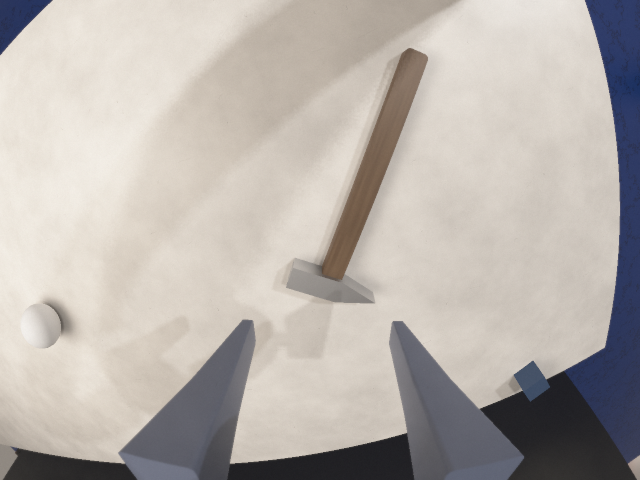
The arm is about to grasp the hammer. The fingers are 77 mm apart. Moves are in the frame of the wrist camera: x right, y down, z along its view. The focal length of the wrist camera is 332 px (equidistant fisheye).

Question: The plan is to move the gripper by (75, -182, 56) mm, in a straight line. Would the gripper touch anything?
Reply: Yes

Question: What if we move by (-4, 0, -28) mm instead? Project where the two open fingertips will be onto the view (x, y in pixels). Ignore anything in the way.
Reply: (236, 346) and (394, 348)

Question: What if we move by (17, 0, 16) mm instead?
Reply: (287, 324) and (411, 323)

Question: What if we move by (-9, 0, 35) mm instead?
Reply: (251, 316) and (366, 318)

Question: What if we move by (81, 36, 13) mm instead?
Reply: (390, 378) and (497, 368)

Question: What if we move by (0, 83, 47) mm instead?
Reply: (271, 415) and (372, 416)

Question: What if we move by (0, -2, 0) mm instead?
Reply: (254, 326) and (390, 328)

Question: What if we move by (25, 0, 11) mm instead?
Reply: (299, 327) and (425, 325)

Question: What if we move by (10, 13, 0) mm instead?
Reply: (271, 352) and (405, 352)
